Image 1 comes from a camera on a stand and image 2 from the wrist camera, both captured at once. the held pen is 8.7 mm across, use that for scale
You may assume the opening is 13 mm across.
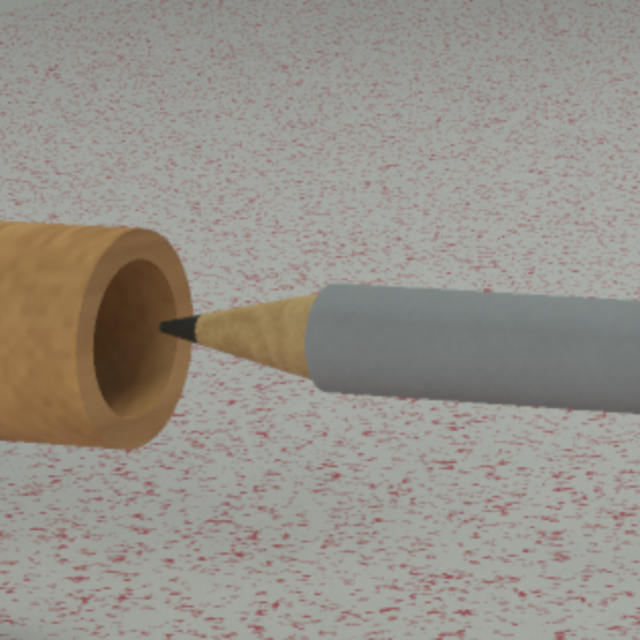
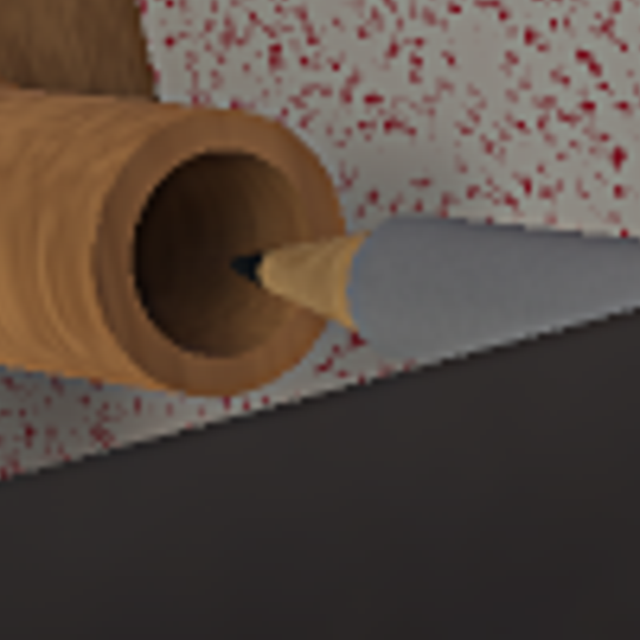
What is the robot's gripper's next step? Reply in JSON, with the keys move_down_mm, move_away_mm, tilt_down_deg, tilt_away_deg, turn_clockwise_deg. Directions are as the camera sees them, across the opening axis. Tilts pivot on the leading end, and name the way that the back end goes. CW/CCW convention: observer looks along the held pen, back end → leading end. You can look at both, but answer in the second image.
{"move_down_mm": -0.6, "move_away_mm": 1.0, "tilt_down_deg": 0, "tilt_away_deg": 0, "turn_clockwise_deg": 0}
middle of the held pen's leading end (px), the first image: [162, 326]
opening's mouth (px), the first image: [136, 338]
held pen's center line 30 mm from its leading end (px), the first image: [498, 348]
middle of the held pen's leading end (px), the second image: [236, 265]
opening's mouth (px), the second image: [224, 253]
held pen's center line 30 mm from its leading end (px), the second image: [585, 309]
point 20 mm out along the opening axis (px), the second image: [448, 281]
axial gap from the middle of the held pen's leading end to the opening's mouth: 0.0025 m
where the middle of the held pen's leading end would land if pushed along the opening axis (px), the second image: [209, 261]
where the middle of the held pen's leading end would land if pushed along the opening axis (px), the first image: [135, 325]
